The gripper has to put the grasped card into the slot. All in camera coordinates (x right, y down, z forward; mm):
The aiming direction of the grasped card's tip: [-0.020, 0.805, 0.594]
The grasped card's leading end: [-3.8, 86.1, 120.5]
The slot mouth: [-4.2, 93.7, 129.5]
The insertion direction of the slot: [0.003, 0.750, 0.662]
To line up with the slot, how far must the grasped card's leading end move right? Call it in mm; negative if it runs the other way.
-0.5

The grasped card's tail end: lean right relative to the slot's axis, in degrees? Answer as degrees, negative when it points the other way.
1

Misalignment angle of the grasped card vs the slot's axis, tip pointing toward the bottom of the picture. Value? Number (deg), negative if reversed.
5

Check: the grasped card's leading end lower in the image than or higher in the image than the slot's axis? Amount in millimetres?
Lower, 1.7 mm
